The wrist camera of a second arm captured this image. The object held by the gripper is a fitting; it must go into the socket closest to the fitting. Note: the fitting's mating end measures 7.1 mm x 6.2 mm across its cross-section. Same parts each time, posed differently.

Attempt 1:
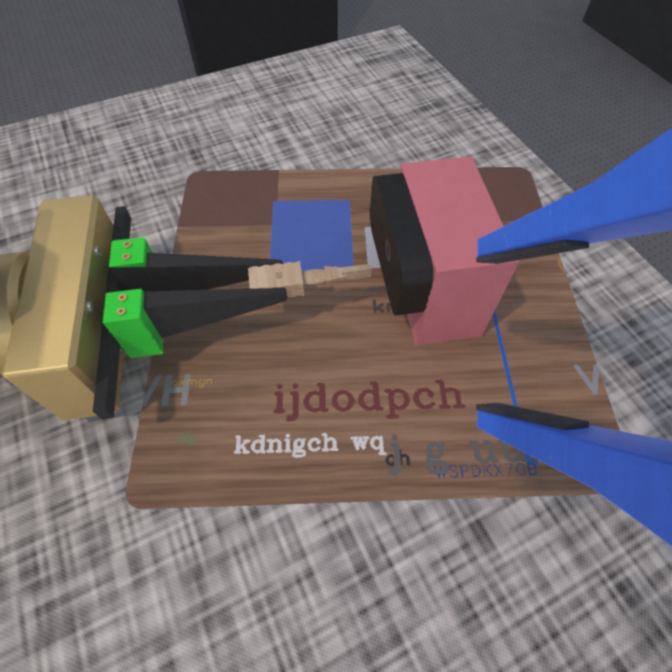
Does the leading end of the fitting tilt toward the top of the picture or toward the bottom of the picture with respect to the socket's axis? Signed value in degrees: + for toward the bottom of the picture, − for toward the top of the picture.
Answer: 0.0
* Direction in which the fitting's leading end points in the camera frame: [0.99, -0.13, 0.10]

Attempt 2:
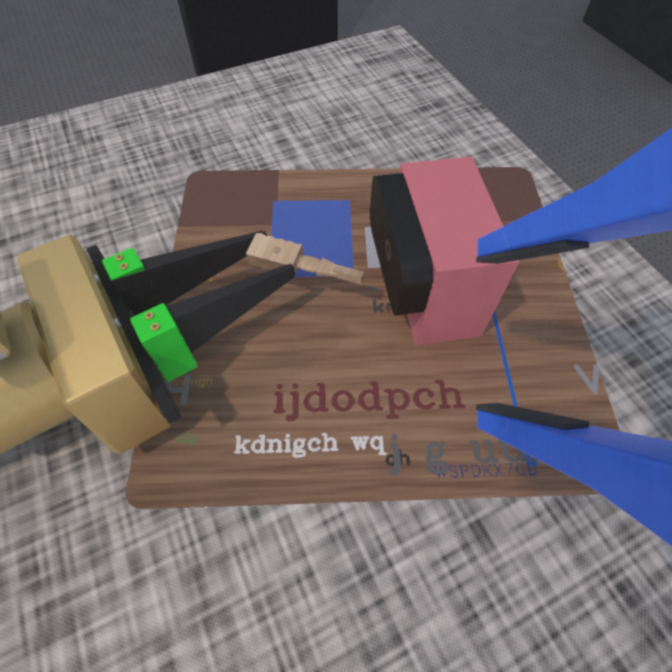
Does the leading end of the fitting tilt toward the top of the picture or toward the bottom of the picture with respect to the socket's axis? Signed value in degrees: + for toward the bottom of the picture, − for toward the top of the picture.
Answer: 21.6
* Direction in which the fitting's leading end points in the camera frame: [0.95, 0.27, -0.16]
